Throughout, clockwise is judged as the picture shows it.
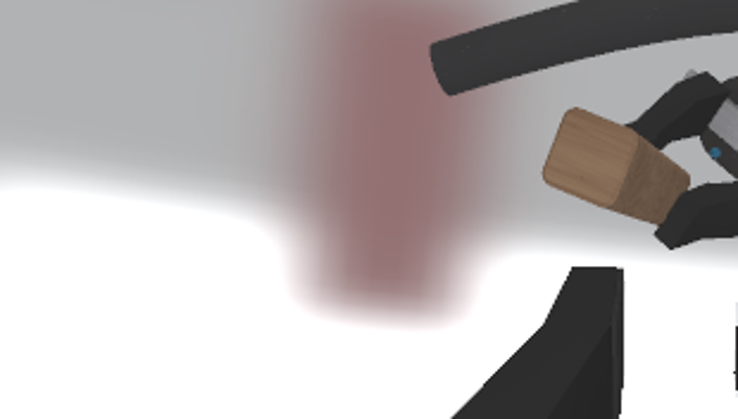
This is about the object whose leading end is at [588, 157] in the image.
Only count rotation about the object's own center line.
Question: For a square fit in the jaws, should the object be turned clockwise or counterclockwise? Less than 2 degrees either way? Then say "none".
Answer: clockwise
